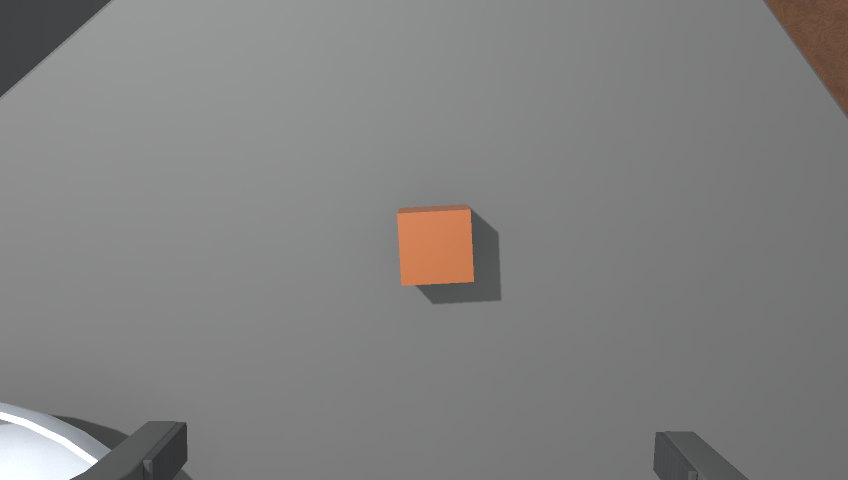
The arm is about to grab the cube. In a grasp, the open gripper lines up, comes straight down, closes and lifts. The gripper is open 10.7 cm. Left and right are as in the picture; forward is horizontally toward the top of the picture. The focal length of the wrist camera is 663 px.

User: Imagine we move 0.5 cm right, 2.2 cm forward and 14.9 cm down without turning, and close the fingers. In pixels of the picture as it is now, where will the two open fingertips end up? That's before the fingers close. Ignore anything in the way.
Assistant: (314, 253) and (552, 258)

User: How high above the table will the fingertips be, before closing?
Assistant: 1.8 cm

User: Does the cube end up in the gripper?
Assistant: Yes.

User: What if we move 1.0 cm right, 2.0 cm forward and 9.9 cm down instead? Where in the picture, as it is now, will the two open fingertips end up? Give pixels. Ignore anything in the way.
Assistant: (307, 276) and (593, 282)

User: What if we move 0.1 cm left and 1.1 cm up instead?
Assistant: (162, 463) and (665, 473)

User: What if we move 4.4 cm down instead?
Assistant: (241, 377) and (602, 384)

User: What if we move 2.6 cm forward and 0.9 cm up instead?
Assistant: (167, 339) and (673, 349)

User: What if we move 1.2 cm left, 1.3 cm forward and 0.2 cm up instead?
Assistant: (131, 389) and (606, 399)

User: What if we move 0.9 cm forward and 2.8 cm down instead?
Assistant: (223, 365) and (619, 373)

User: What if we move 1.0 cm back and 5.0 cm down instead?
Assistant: (248, 403) and (597, 410)
